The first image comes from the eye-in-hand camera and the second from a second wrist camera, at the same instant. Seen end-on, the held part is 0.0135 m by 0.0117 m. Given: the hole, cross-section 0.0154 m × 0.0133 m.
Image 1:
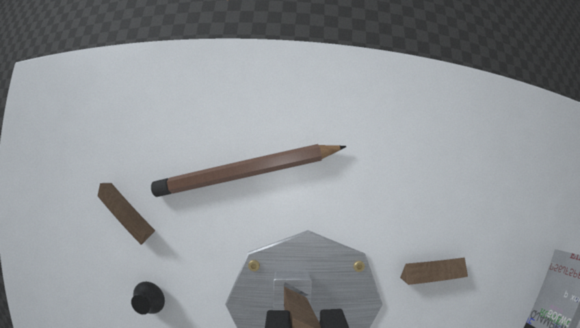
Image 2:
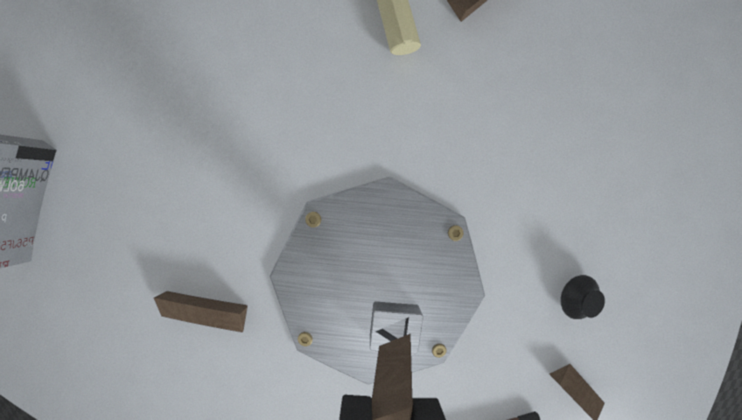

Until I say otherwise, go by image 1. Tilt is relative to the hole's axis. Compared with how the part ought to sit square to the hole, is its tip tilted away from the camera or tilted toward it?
Away from the camera
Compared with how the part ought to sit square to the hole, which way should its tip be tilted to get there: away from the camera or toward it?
Toward it
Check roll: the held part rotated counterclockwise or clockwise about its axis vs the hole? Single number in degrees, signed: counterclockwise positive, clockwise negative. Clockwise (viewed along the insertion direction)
1
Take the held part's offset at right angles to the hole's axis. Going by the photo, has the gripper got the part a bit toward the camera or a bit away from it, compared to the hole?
A bit toward the camera, 2.1 mm.
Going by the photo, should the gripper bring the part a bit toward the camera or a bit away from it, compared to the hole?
A bit away from the camera, 2.1 mm.
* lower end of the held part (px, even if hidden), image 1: [291, 297]
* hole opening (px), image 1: [292, 294]
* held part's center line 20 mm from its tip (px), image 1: [295, 311]
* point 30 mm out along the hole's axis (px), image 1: [293, 319]
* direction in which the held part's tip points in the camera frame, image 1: [-0.09, 0.15, 0.98]
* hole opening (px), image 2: [396, 333]
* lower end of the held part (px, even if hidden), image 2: [398, 346]
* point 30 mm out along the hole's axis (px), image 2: [402, 365]
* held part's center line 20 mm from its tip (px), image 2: [397, 374]
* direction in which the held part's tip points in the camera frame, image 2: [0.08, -0.14, 0.99]
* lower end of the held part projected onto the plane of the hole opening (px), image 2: [397, 337]
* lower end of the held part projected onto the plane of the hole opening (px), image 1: [291, 291]
